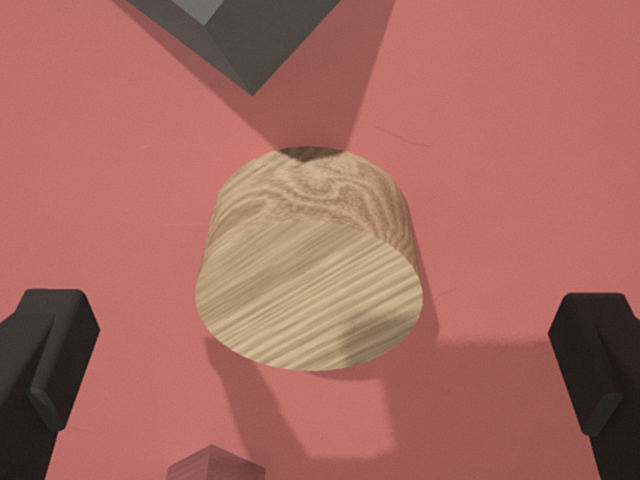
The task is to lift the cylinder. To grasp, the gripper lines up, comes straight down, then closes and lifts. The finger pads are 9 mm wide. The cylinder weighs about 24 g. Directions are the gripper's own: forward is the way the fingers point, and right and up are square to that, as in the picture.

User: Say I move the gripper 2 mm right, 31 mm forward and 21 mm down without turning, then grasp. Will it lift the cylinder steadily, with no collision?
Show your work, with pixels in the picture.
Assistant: Open fingertips: (165, 270) and (502, 272)
Their height above the table: 5 mm
Way in: clear.
The fingers overlap it by 19 mm from their tips.
Width at the pads: 44 mm
Once gripped, the pads press on it about 15° from head-on.
Weight: about 24 g
Center of mass: (310, 264), 9 mm horizontally from the middle of where it's gripped
The pads can hold that.
Answer: Yes

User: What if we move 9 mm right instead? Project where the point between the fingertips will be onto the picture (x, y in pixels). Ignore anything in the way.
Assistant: (377, 312)

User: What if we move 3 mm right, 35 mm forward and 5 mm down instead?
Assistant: (336, 208)
